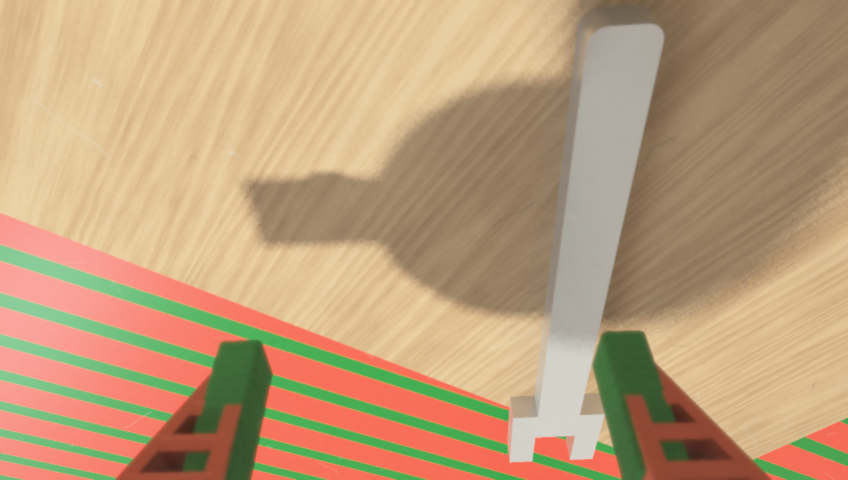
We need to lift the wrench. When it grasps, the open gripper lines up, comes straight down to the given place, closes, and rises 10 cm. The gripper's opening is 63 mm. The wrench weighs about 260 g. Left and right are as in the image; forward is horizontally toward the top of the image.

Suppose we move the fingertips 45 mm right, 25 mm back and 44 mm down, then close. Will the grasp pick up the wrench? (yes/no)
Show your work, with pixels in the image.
Open fingertips: (474, 274) and (703, 268)
Their height above the table: 16 mm
Way in: clear.
Between the pads: nothing. They close 6 mm short of it.
Answer: no
